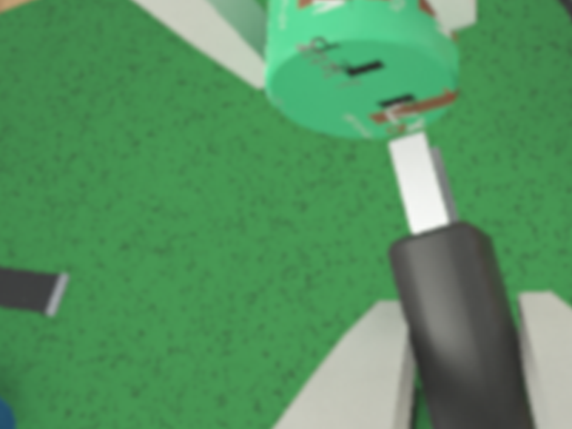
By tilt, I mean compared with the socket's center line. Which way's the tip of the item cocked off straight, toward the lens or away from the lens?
Toward
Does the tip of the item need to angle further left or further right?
Further right
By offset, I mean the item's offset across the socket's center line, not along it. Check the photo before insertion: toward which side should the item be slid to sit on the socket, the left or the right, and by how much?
The left, 6 mm
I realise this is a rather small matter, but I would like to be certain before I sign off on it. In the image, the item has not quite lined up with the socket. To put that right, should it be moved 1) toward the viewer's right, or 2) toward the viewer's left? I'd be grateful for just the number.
2
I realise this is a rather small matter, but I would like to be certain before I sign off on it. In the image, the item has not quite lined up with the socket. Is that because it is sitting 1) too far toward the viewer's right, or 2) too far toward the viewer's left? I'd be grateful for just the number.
1
